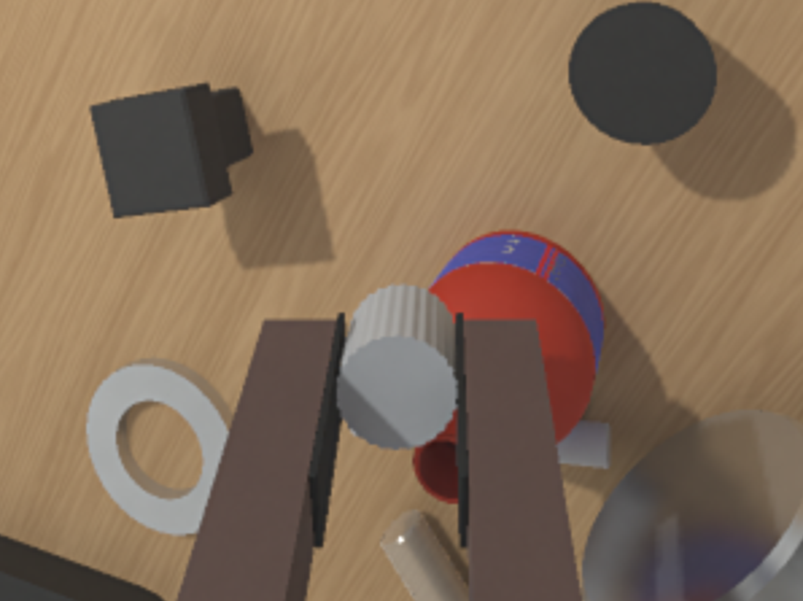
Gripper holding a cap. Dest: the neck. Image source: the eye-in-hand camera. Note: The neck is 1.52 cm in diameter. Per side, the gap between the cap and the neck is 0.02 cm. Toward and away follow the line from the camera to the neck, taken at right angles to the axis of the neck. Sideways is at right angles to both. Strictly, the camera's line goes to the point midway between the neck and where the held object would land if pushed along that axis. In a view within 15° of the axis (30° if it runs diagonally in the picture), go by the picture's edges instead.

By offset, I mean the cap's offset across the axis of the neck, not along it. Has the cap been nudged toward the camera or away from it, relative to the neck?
Toward it
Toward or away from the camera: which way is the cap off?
Toward the camera
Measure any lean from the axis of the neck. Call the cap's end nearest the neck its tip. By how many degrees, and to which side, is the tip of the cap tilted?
16° to the left
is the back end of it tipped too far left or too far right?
right
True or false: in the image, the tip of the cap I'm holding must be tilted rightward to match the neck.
True
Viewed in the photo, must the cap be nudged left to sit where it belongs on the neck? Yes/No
No
